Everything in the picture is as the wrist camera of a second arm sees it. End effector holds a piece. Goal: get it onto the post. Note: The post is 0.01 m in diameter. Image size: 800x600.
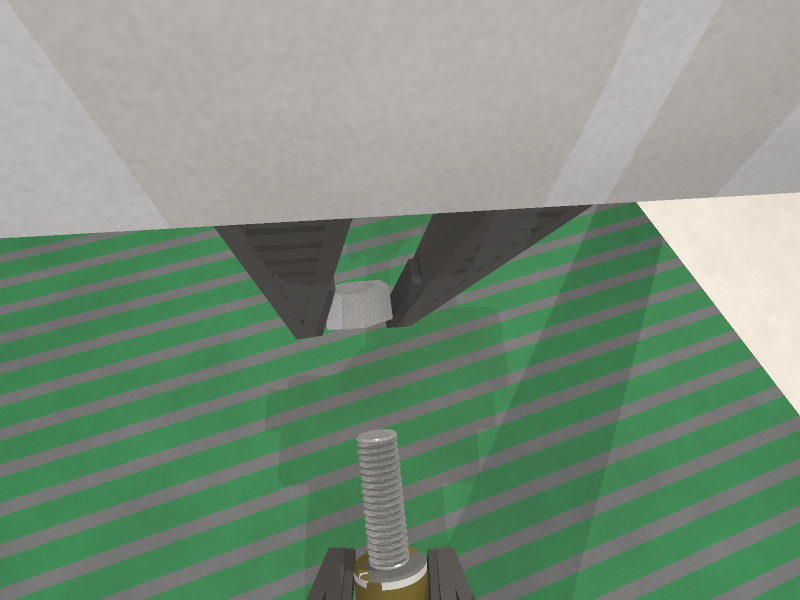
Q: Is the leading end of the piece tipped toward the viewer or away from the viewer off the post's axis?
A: Away
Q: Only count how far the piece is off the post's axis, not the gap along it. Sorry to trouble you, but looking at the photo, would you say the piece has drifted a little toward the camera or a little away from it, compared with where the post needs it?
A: away
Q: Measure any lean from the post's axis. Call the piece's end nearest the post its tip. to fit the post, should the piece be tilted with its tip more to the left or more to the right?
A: left
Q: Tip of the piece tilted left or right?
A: Right
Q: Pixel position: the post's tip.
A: (376, 434)
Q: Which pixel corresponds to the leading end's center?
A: (357, 320)
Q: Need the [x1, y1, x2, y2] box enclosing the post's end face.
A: [356, 429, 396, 439]
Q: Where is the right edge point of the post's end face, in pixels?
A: (396, 431)
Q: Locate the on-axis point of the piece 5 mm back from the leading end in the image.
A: (354, 301)
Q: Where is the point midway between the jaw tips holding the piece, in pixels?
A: (353, 321)
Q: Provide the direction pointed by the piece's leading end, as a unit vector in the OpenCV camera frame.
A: [0.12, 0.97, 0.20]
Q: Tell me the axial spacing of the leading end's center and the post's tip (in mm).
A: 27.1 mm
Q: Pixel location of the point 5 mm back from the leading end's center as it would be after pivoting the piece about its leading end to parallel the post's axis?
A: (355, 300)
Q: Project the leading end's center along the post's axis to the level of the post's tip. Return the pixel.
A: (368, 429)
